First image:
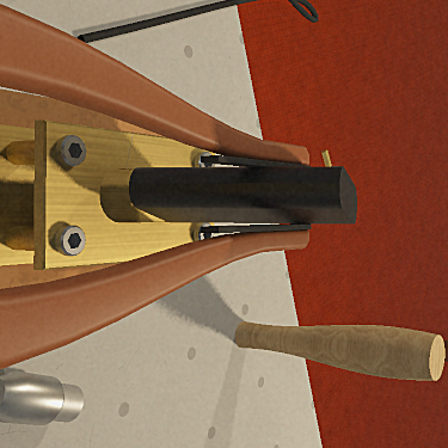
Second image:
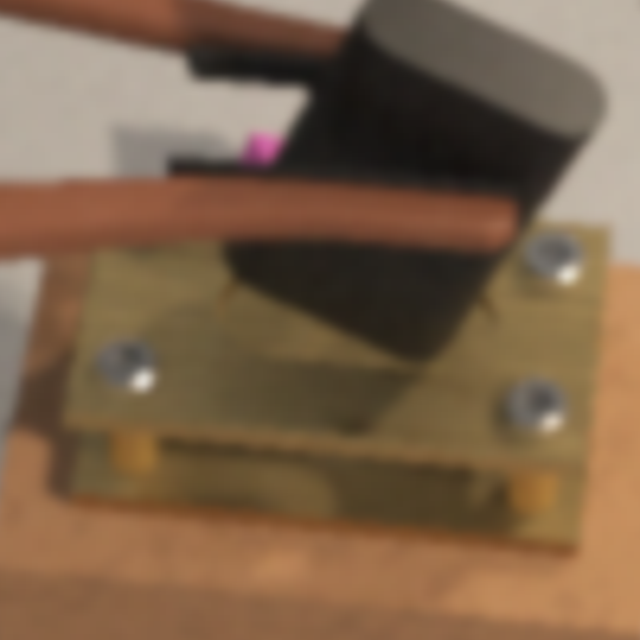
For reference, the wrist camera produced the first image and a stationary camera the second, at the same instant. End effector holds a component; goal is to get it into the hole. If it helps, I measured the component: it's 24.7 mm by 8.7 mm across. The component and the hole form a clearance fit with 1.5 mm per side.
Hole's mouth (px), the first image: [147, 196]
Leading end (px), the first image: [154, 196]
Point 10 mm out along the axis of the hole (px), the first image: [182, 196]
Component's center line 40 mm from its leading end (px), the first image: [333, 196]
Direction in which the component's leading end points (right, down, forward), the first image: [-0.99, -0.01, 0.15]
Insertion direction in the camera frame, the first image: [-0.89, -0.01, 0.46]
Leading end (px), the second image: [336, 291]
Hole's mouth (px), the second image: [357, 315]
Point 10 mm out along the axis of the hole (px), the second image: [357, 259]
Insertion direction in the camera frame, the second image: [-0.03, 0.57, 0.82]
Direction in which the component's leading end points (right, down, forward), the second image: [-0.35, 0.51, 0.78]
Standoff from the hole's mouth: 4.0 mm
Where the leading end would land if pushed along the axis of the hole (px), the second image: [336, 313]
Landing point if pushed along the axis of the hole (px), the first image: [141, 196]
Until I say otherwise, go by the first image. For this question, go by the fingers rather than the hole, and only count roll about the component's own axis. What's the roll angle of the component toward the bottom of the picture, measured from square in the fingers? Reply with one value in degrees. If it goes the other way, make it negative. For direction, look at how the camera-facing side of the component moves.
-11.3
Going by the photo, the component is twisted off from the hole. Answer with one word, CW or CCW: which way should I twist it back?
CCW
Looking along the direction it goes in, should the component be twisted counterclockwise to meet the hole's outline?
Yes.
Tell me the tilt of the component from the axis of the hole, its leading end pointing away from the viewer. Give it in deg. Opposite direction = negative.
-18.7
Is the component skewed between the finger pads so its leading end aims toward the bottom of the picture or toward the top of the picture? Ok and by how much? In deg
Up, 0.3°
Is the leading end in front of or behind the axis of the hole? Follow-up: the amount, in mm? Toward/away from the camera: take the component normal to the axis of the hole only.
In front, 2.1 mm
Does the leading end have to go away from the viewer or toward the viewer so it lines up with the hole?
Away
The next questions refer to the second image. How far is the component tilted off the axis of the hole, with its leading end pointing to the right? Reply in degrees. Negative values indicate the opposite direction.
-18.6
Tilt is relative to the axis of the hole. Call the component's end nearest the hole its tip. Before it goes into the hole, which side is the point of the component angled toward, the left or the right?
It's angled toward the left.
